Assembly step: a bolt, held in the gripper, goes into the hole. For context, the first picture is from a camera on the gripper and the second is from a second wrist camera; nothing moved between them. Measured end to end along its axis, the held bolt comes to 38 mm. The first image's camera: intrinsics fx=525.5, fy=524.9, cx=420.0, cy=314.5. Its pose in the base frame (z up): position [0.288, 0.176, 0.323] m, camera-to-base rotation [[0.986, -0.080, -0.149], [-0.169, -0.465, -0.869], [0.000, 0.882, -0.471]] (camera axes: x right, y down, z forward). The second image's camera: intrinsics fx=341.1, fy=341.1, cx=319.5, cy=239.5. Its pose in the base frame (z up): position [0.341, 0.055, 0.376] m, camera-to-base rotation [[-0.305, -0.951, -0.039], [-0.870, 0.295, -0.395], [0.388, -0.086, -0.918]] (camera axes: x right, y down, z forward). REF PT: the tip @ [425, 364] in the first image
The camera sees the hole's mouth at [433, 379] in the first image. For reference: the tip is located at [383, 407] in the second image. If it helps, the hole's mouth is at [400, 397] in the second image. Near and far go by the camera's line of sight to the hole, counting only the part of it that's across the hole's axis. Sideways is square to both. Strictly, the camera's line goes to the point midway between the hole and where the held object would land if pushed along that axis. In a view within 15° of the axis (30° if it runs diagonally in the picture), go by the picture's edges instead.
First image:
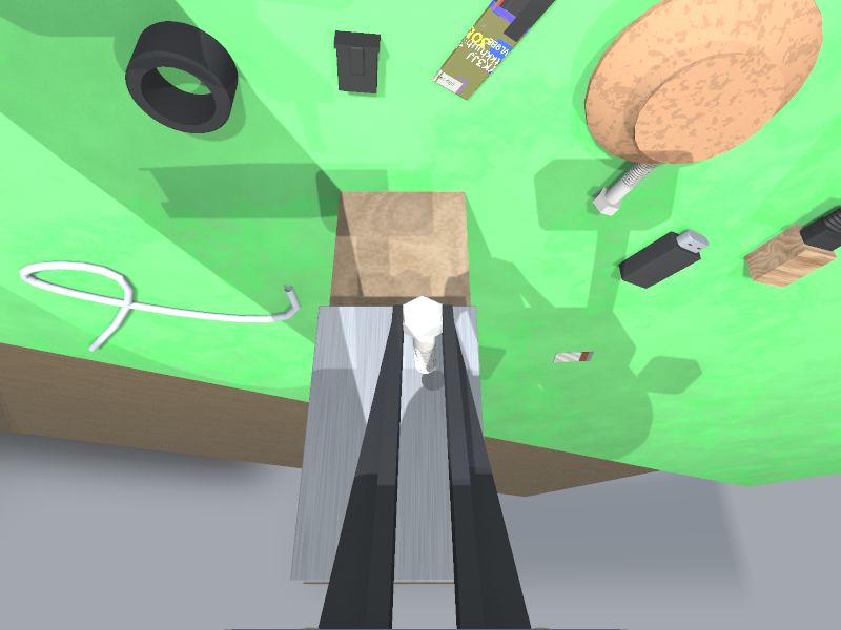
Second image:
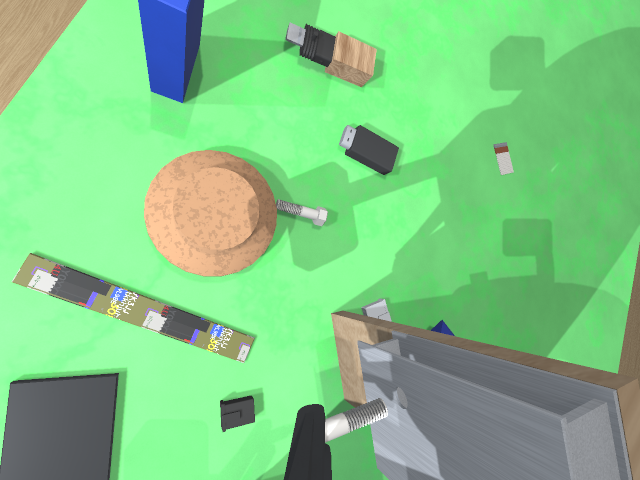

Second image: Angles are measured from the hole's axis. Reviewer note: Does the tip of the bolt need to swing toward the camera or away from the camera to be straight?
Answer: The tip needs to swing 3° away from the camera.
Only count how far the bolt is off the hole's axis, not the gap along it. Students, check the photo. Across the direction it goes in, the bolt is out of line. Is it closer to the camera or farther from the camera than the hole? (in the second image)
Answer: Farther
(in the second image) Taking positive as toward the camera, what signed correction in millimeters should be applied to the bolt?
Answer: +4.3 mm
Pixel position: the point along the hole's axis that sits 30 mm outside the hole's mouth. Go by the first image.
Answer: [435, 347]
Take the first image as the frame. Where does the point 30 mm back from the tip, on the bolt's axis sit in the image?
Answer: [423, 324]
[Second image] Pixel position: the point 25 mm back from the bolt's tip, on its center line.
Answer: [329, 428]
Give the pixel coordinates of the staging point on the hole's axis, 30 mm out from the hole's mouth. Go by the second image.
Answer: [338, 421]
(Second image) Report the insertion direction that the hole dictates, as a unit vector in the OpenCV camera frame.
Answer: [0.91, -0.13, 0.40]
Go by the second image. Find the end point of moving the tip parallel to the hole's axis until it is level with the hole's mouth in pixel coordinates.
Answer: [397, 401]
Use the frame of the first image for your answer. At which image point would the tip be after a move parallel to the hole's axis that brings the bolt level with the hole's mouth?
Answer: [425, 371]
